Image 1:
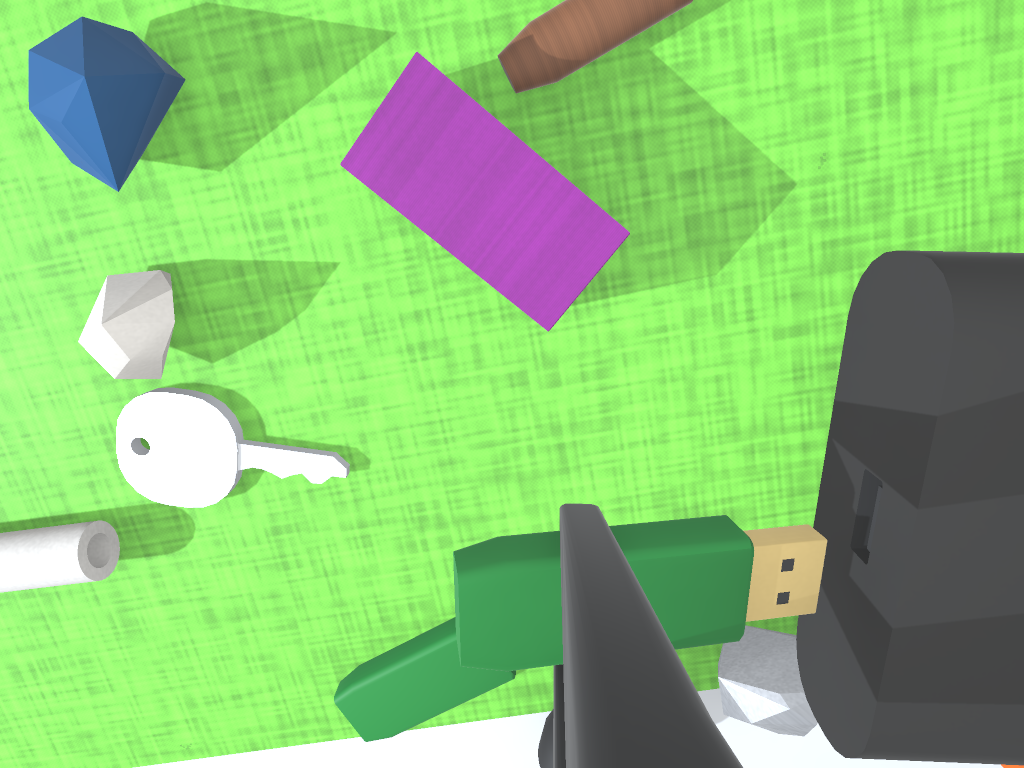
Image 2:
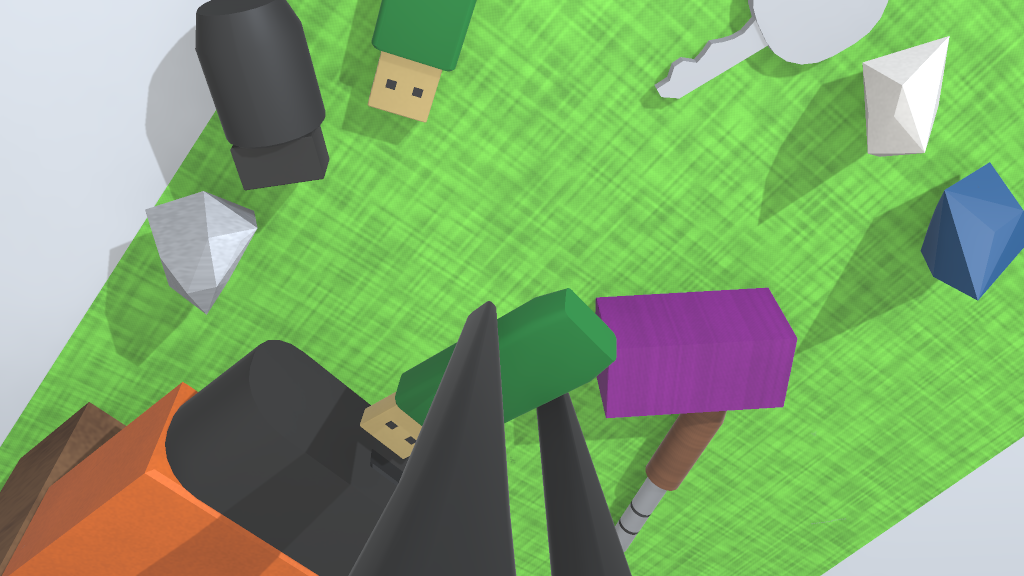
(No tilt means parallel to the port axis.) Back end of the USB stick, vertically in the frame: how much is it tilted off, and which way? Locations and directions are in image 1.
7°, down

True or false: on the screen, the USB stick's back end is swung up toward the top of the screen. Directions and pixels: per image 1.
False

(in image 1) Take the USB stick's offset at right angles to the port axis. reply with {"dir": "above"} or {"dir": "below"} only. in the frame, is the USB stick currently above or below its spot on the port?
{"dir": "below"}

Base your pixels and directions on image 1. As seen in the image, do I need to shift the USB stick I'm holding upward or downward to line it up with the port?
upward

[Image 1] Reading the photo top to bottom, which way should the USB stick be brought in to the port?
Toward the top

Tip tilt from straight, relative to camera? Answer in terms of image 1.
10° away from the camera.

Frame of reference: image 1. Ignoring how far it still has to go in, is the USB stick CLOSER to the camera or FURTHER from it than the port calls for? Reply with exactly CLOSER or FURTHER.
FURTHER
